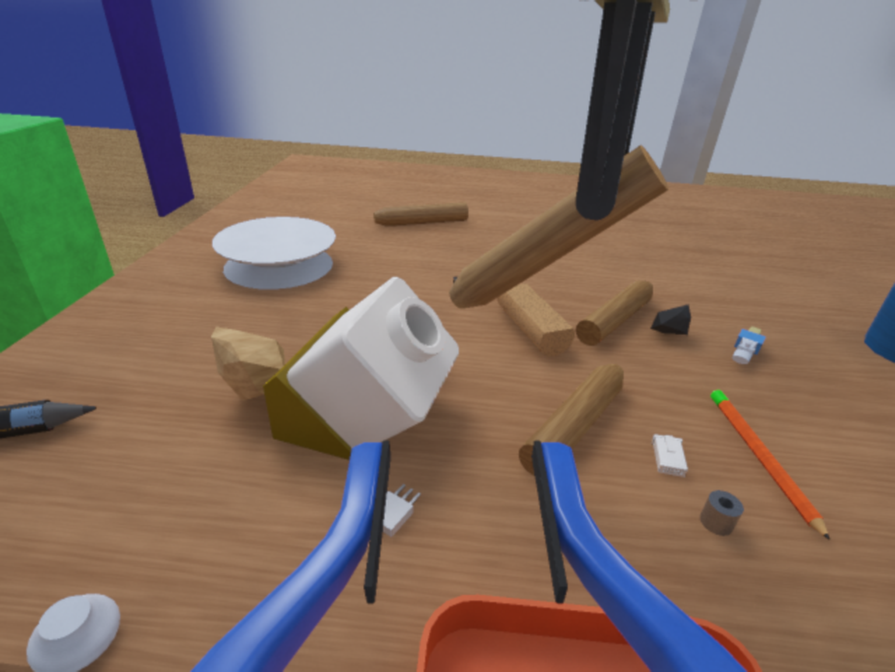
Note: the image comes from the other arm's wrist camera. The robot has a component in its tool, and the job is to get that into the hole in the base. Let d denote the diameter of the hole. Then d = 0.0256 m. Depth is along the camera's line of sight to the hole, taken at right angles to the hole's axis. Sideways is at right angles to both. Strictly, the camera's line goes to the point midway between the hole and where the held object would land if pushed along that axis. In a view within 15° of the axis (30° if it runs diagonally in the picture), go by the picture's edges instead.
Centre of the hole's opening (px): (423, 325)
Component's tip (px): (457, 298)
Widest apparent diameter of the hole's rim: 45 px
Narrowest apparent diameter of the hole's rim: 25 px
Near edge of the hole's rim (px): (412, 332)
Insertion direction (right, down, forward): [-0.72, 0.44, 0.54]
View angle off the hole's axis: 56 degrees
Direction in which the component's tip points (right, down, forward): [-0.72, 0.44, 0.54]
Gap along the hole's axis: 29.8 mm
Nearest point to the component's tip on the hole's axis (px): (461, 300)
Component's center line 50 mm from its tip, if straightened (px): (532, 248)
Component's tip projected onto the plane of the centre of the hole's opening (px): (419, 323)
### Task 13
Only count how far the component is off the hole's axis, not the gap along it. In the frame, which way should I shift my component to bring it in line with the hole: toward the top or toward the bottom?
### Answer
bottom
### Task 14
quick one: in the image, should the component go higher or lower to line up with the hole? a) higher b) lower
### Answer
b
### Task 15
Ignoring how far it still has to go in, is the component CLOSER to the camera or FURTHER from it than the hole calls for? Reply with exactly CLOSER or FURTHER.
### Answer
CLOSER
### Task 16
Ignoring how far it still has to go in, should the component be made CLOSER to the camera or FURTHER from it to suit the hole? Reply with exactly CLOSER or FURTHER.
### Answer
FURTHER
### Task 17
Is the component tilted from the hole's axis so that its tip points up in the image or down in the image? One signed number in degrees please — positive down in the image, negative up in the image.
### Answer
0
